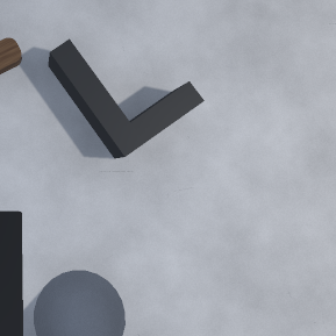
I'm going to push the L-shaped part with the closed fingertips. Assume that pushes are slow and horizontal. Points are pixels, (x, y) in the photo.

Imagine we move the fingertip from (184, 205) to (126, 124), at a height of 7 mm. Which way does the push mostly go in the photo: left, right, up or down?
up

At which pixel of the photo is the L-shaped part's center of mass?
(116, 106)

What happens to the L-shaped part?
It slides along with almost no turn.
